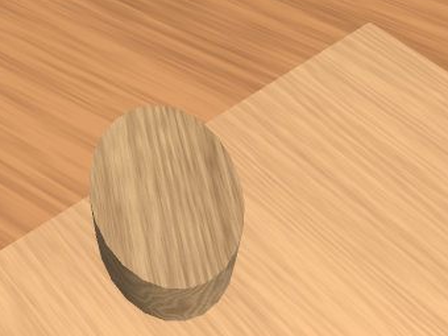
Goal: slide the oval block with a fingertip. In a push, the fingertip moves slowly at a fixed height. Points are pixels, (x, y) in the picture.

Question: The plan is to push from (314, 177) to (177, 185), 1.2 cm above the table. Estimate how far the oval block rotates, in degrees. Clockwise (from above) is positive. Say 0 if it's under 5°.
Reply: -20
